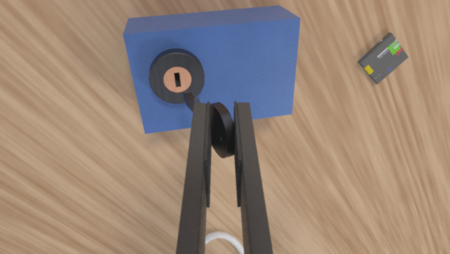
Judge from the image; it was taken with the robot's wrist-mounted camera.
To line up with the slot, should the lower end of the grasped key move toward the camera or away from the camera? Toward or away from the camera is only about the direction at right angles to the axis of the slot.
toward

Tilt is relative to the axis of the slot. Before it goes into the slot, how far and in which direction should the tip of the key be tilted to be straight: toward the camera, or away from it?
4° toward the camera

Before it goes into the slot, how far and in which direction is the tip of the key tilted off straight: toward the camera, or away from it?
4° away from the camera

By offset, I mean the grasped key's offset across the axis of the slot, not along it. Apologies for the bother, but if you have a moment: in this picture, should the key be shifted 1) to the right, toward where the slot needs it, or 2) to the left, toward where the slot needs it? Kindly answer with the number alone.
2

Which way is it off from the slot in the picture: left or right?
Right

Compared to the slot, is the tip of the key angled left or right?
Left.

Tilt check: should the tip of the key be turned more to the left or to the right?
right
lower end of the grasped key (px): (185, 94)
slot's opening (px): (177, 79)
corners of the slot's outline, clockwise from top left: (173, 72), (179, 72), (181, 86), (175, 87)
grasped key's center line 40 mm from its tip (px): (223, 133)
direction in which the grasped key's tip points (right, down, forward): [-0.42, -0.41, 0.81]
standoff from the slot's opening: 15.5 mm
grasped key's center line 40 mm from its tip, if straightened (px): (194, 148)
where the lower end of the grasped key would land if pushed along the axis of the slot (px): (183, 80)
